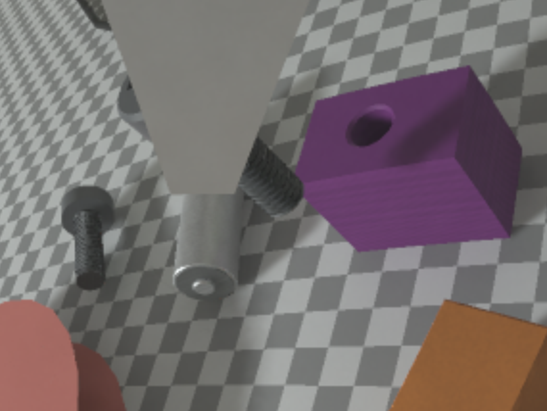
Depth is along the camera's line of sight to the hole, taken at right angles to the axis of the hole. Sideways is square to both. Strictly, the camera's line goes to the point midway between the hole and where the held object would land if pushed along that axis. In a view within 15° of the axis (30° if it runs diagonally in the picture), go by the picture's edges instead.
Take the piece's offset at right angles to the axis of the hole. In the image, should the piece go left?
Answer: No
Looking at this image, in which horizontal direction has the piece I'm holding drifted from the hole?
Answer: To the left.
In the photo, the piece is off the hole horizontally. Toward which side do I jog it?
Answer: The right side
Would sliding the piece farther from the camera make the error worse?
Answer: No
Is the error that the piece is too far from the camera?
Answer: No
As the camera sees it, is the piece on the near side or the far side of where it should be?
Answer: the near side
